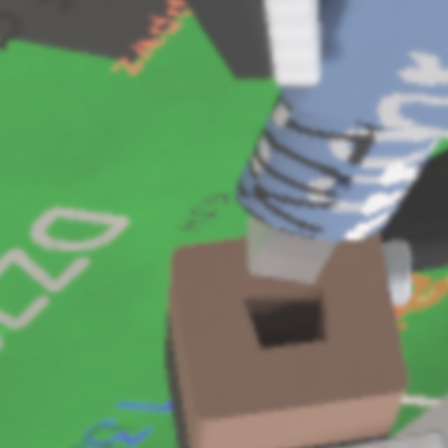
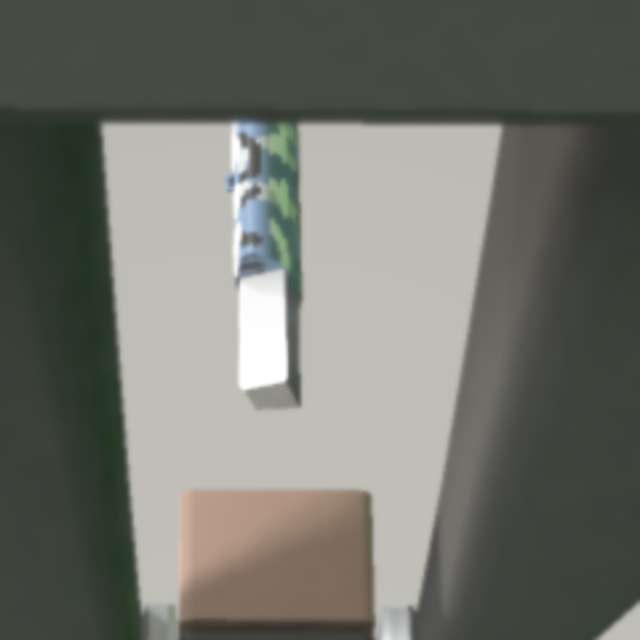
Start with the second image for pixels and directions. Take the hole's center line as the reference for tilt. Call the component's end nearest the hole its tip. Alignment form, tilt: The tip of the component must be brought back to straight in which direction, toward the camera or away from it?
The tip must be brought back 7.9° toward the camera.

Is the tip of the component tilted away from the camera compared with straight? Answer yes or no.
yes

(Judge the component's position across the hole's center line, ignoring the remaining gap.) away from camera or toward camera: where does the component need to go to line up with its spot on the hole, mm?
toward camera, 1.4 mm

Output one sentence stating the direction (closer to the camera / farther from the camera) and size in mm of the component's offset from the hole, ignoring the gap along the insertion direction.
The component is 1.4 mm farther from the camera.
